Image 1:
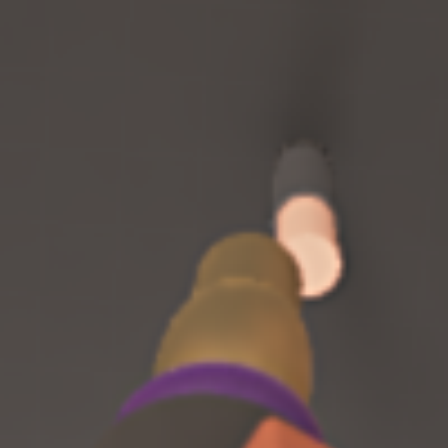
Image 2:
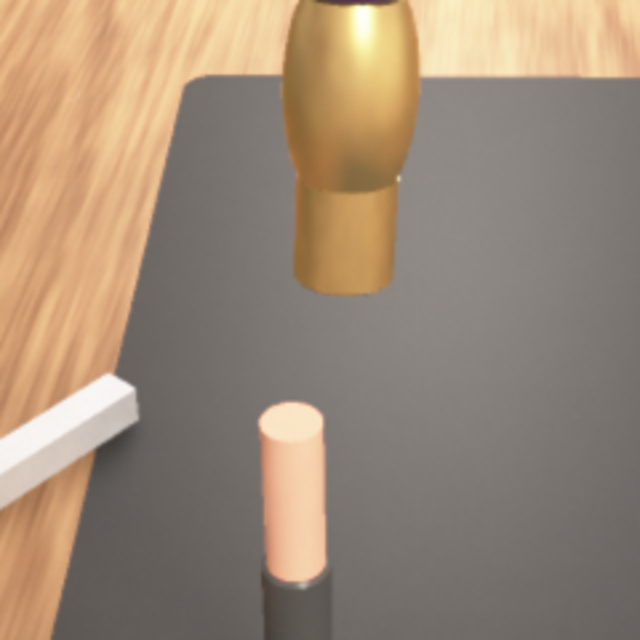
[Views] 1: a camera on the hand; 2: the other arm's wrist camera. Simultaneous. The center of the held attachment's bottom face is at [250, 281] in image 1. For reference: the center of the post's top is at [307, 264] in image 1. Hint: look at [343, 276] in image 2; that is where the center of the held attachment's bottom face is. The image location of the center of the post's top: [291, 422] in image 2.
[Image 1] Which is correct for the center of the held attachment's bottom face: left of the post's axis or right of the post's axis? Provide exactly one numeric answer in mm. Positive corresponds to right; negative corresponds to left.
-7.9
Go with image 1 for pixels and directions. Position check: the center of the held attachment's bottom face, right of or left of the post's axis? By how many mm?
left, 7.9 mm
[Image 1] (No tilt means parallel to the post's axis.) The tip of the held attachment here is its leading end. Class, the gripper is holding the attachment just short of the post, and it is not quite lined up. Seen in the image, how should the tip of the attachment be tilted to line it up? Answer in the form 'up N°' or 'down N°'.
down 9.2°
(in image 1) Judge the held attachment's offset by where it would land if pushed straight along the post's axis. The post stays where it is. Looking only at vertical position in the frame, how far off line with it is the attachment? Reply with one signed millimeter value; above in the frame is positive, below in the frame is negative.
+4.9 mm
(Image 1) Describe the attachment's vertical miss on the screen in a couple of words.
Too far up
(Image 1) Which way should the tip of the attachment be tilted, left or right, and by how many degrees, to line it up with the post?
Left, 2.9 degrees
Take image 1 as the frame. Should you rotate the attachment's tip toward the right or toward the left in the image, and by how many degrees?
Toward the left, 2.9°
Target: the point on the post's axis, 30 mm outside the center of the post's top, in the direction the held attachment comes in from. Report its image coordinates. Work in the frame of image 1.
[310, 318]
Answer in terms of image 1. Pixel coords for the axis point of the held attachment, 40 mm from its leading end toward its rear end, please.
[223, 429]
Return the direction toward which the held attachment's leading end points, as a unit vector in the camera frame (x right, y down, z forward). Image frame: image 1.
[0.06, -0.52, 0.85]
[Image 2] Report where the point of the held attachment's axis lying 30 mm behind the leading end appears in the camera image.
[351, 66]
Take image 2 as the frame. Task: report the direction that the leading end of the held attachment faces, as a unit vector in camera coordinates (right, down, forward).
[-0.03, 0.89, 0.45]
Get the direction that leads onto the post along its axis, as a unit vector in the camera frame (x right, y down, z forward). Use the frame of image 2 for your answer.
[0.02, 0.81, 0.59]
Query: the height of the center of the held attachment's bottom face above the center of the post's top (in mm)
29.4 mm
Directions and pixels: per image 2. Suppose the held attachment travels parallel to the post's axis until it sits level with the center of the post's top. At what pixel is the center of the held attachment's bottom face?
[344, 440]
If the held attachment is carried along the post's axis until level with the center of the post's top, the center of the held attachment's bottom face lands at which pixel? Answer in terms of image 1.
[255, 233]
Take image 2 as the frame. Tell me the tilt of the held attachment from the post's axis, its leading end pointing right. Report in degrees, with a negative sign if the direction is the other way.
-2.7
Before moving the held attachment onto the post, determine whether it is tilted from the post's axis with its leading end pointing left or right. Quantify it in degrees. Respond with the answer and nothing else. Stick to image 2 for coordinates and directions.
left, 2.7°
